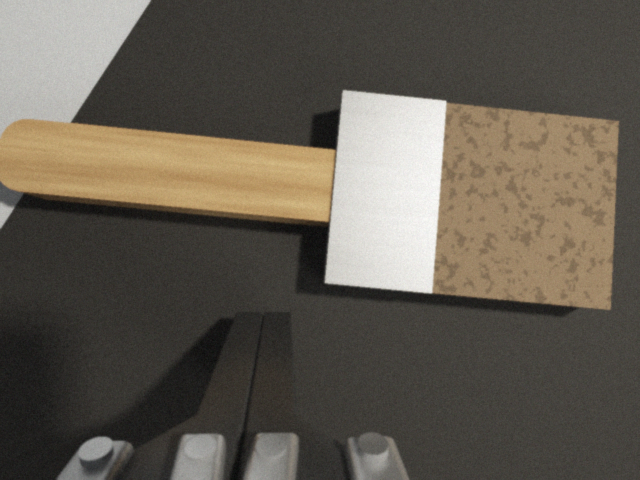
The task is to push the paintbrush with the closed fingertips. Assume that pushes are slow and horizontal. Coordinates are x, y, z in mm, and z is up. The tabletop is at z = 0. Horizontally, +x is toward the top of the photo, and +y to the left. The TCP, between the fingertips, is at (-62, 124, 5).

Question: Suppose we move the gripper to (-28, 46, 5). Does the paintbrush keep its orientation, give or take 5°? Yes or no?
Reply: No
